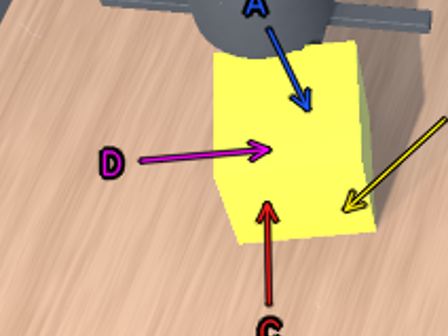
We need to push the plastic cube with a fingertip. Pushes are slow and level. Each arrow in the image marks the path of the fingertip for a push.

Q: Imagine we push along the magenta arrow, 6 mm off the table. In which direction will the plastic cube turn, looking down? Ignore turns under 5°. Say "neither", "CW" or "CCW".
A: CW
